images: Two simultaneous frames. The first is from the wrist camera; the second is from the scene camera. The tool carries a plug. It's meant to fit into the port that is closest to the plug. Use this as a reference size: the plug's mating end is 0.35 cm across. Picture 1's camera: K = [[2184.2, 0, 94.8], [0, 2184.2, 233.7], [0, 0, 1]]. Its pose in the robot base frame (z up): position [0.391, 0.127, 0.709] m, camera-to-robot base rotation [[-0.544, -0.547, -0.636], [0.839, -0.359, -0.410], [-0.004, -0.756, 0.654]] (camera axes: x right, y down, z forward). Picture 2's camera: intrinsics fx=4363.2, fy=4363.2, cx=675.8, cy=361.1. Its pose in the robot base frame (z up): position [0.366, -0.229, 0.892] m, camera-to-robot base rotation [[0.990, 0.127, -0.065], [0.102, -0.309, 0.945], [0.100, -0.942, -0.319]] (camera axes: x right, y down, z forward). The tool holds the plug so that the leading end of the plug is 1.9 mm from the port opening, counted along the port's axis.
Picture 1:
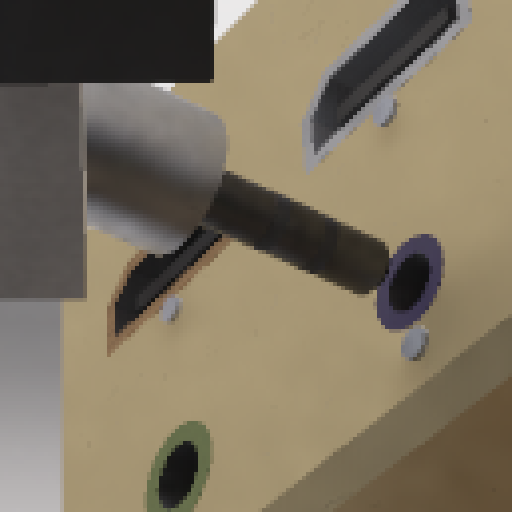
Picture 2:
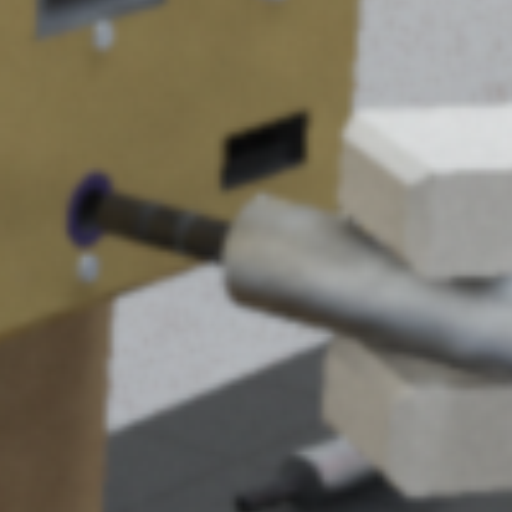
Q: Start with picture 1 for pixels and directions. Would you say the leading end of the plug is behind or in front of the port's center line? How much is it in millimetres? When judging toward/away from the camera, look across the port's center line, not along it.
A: behind, 0.8 mm
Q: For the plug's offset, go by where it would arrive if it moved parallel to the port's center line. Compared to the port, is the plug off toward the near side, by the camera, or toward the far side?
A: Toward the far side, 0.8 mm.
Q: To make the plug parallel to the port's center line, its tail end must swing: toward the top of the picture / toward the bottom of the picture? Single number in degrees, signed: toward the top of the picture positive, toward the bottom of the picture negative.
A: 0
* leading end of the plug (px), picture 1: [377, 270]
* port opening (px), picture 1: [409, 282]
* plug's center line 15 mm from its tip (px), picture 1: [168, 176]
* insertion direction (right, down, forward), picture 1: [0.84, 0.36, 0.42]
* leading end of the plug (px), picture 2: [105, 211]
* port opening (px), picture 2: [90, 209]
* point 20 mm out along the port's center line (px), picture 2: [304, 269]
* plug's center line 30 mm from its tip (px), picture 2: [433, 301]
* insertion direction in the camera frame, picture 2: [-0.87, -0.24, 0.44]
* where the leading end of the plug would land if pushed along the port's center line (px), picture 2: [85, 205]
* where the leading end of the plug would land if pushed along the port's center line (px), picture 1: [402, 282]
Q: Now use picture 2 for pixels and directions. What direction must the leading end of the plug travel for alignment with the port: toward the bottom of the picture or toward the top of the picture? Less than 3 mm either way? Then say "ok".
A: ok
